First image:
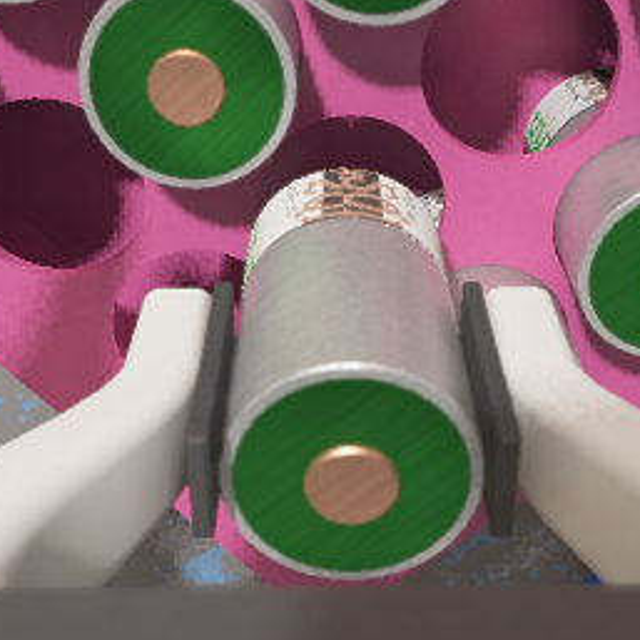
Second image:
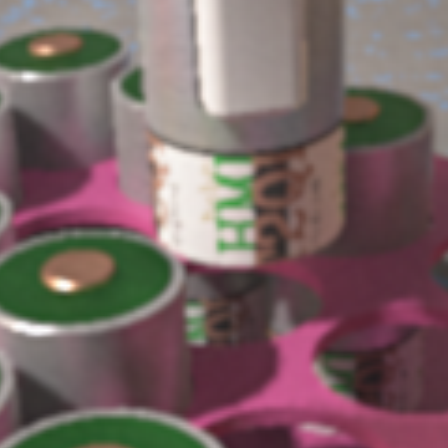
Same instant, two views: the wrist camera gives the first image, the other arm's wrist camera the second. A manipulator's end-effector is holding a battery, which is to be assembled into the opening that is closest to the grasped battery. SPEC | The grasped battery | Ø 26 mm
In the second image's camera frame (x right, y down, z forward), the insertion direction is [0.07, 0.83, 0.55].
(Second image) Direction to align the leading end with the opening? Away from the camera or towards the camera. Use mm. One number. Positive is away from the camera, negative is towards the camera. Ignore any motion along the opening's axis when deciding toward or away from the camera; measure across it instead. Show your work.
The second image: leading end at (247, 223), opening at (230, 296)
The first image: leading end at (344, 258), opening at (351, 206)
Let g be the gap along the axis, d the offset away from the second image's camera, and s the offset to the right in the second image
s ≈ 2.7 mm
In the second image it looks 10.0 mm out along the axis: 0.87 g + 0.49 d = 10.0
In the first image it looks -1.2 mm across the axis (right is positive): 0.97 d - 0.24 s = -1.2
Solving: g = 11.8 mm, d = -0.6 mm
Final answer: 0.6

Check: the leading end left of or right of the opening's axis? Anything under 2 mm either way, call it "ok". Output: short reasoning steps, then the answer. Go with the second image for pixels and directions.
Leading end at (247, 223), opening at (230, 296)
Gap along the axis ≈ 11.8 mm
Pushed straight in, it lands at (250, 297)
Its miss has a component of 19.1 px right
Scale that way ≈ 6.98 px/mm
Offset = 19.1 / 6.98 = 2.7 mm
Final answer: right
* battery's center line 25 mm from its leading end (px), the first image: (347, 351)
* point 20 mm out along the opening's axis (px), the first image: (354, 268)
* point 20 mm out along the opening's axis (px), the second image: (226, 167)
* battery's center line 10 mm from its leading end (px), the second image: (246, 156)
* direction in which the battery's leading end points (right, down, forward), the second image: [0.07, 0.83, 0.55]
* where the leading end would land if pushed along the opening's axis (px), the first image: (343, 223)
